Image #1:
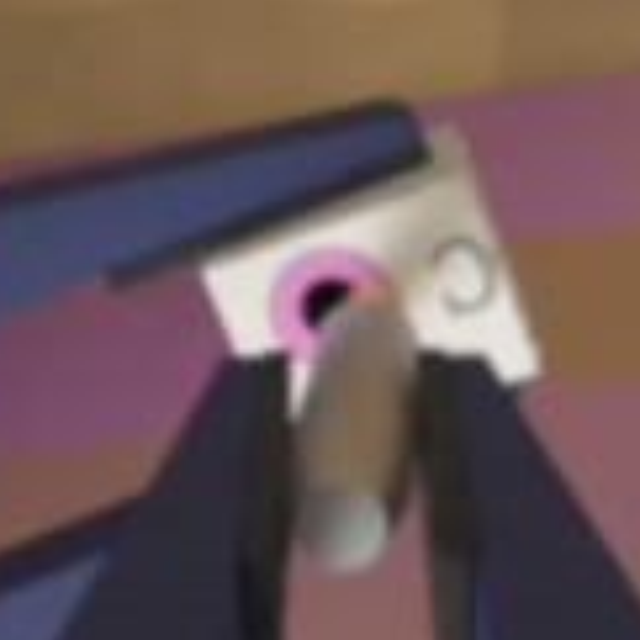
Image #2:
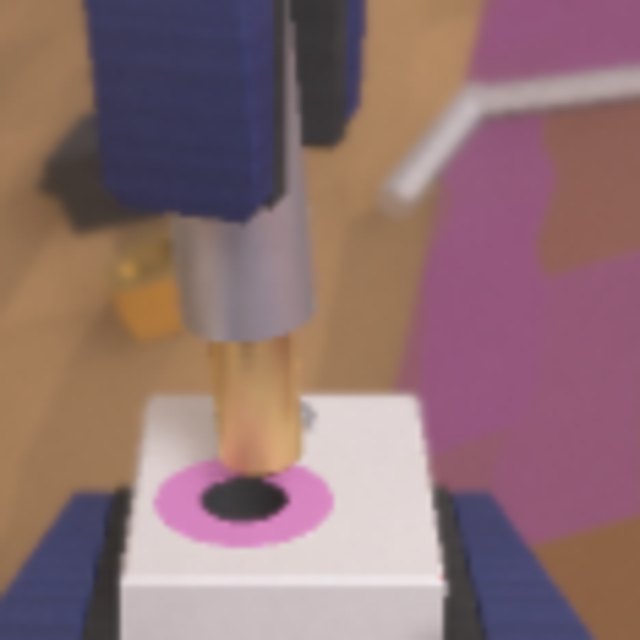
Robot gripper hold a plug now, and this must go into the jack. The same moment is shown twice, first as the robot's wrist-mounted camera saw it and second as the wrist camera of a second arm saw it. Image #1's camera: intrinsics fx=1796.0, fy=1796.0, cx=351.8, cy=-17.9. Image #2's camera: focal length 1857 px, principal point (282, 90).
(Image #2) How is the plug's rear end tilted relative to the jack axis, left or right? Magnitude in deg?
Left, 5°

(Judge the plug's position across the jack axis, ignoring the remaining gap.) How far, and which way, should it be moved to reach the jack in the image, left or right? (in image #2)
1 mm left

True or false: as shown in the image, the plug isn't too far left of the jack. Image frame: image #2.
True

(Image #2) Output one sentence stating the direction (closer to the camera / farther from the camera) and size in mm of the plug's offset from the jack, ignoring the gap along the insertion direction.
The plug is 3 mm farther from the camera.

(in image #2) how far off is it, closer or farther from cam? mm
farther, 3 mm

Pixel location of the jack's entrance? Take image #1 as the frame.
(331, 307)

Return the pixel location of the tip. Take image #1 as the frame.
(375, 309)

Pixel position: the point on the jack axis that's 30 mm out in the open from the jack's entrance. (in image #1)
(329, 467)

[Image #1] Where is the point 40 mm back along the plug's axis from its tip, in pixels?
(344, 503)

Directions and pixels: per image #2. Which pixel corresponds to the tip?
(263, 462)

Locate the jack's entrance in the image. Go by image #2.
(243, 500)

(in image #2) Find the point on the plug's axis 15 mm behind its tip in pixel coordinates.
(242, 253)

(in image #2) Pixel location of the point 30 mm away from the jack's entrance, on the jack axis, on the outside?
(240, 45)

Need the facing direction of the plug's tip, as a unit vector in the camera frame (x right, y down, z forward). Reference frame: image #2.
[0.08, 0.94, 0.34]

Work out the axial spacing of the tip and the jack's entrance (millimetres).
1 mm

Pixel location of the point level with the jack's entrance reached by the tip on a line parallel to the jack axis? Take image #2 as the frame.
(263, 472)

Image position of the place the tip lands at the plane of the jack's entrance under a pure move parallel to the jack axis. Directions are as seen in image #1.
(375, 306)

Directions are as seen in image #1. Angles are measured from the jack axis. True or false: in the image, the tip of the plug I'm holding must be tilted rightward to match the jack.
False

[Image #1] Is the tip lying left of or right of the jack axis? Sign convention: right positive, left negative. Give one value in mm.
4
